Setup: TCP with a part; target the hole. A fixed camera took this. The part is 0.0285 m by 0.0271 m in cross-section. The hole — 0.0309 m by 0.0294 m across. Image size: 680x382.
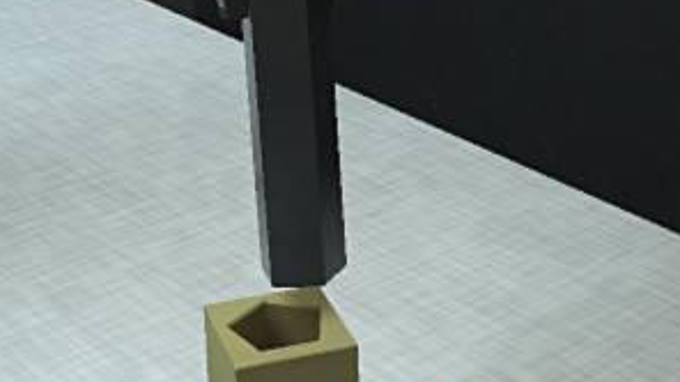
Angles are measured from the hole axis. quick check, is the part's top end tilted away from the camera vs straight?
yes

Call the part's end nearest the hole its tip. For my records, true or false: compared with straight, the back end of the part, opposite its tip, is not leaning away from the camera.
False

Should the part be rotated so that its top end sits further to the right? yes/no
yes

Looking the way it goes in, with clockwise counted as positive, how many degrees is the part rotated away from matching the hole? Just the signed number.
+22.9

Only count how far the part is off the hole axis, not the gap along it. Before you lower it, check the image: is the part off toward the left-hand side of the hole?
No

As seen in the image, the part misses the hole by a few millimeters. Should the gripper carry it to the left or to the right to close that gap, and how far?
To the left, 8.3 mm

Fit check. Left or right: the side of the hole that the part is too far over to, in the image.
Right

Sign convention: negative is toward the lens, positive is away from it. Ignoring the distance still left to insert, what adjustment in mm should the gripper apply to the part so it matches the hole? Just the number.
-15.4
